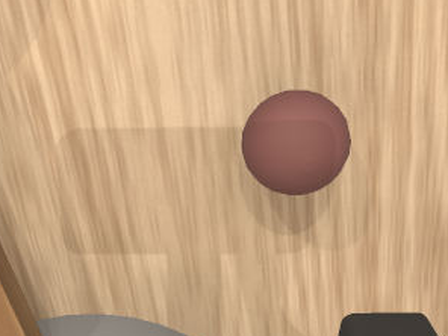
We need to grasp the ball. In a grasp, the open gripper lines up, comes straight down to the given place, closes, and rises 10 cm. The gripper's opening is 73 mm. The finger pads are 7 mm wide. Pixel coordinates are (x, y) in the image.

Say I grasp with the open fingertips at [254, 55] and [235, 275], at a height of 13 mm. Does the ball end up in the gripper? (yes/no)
no
